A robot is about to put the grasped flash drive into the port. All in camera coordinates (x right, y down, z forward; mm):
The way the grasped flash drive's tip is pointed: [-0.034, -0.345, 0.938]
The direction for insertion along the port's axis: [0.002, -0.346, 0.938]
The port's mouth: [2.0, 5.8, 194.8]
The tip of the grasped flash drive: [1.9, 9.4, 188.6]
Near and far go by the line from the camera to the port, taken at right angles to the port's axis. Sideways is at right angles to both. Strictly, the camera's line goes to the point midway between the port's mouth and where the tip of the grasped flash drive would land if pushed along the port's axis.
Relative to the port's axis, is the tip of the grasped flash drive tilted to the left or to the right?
Left

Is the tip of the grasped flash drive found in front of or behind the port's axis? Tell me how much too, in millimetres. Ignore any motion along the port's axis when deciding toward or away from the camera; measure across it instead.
Behind, 1 mm

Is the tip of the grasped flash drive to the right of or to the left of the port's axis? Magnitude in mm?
0 mm
